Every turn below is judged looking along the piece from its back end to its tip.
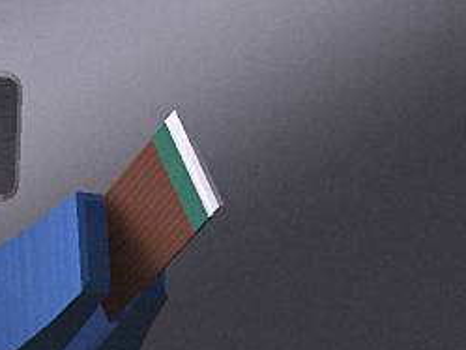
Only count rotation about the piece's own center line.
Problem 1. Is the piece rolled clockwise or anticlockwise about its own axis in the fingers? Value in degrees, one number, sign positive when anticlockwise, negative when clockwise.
-22
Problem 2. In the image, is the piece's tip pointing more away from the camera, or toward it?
Toward
